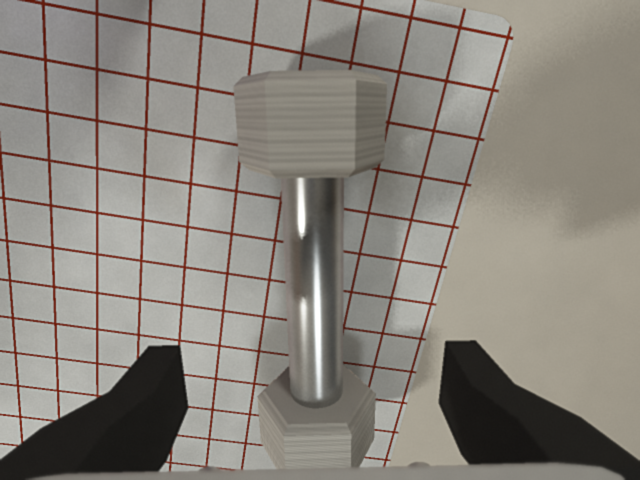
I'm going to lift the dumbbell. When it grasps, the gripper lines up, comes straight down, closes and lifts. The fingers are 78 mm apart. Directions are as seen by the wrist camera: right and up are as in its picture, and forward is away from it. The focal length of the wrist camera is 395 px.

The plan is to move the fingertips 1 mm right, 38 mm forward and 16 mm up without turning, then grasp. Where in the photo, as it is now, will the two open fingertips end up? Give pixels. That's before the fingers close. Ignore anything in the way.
(219, 303) and (414, 300)

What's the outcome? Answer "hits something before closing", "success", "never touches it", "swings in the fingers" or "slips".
slips

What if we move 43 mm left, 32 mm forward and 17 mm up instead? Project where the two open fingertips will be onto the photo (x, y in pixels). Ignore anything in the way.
(100, 303) and (304, 300)

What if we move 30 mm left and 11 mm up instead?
(85, 341) and (343, 337)
